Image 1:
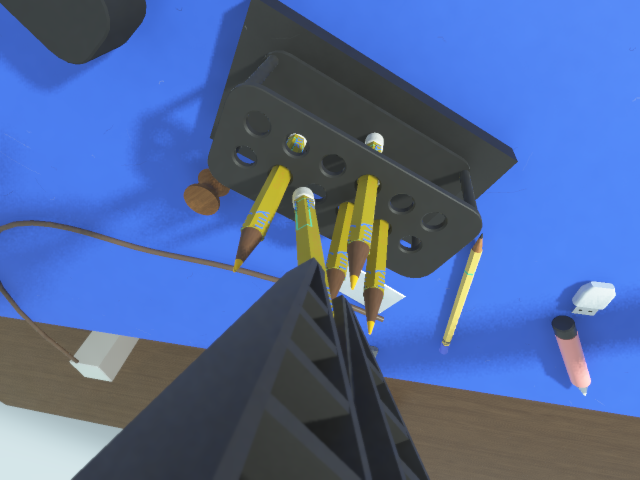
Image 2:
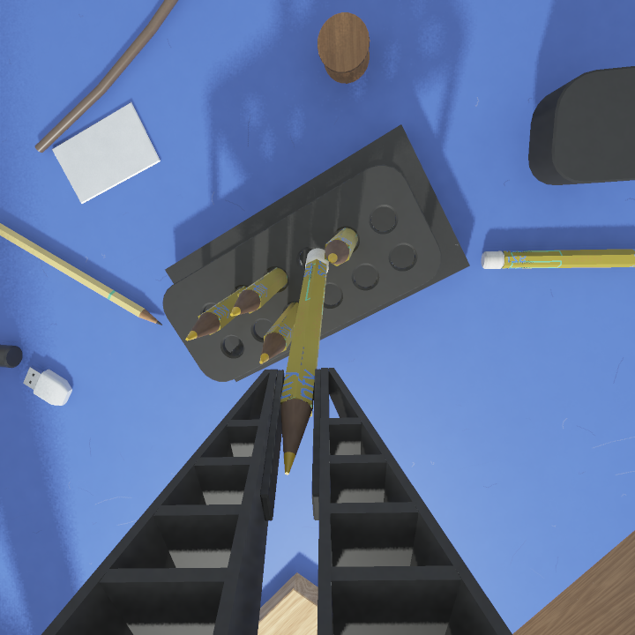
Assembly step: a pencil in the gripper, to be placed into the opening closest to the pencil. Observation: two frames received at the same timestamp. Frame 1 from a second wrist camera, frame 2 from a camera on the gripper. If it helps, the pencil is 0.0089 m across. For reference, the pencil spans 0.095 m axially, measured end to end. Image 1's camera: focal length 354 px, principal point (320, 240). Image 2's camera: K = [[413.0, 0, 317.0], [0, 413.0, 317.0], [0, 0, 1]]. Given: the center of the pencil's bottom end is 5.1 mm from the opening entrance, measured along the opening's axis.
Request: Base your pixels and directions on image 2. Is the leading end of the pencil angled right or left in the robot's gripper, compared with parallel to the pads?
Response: Right
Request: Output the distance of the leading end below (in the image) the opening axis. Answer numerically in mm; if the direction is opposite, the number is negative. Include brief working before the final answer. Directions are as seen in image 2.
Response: Leading end at (318, 257), opening at (309, 260)
Gap along the axis ≈ 5.1 mm
Pushed straight in, it lands at (320, 255)
Its miss has a component of 5.1 px up in the image
Scale that way ≈ 2.45 px/mm
Offset = 5.1 / 2.45 = 2.1 mm
Final answer: -2.1
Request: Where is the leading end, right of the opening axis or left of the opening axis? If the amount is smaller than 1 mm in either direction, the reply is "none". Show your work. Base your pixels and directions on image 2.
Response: Leading end at (318, 257), opening at (309, 260)
Gap along the axis ≈ 5.1 mm
Pushed straight in, it lands at (320, 255)
Its miss has a component of 10.1 px right
Scale that way ≈ 2.42 px/mm
Offset = 10.1 / 2.42 = 4.2 mm
Final answer: Right
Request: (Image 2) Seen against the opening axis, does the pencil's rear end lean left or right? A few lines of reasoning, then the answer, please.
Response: Leading end at (318, 257)
50 mm back along its center line: (306, 337)
If it were straight, that would be at (294, 281)
The difference has a component of 10.0 px right
At about 3.41 px/mm, that's 10.0 / 3.41 = 2.9 mm
Its rear end leans asin(2.9 / 50) = 3° that way, so its leading end points left
Final answer: Right
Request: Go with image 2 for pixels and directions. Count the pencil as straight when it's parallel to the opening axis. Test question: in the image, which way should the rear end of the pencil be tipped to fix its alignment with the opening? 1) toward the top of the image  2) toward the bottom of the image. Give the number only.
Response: 1
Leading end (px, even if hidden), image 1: (302, 195)
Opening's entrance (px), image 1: (314, 194)
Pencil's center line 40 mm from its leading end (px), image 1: (308, 242)
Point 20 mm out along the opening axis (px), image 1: (305, 223)
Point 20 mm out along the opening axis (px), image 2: (301, 268)
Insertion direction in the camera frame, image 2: [0.14, -0.27, 0.95]
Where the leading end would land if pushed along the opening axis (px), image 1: (305, 189)
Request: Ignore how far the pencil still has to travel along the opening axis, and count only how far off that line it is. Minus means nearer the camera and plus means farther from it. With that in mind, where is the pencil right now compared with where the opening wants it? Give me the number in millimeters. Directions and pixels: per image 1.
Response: -1.0 mm
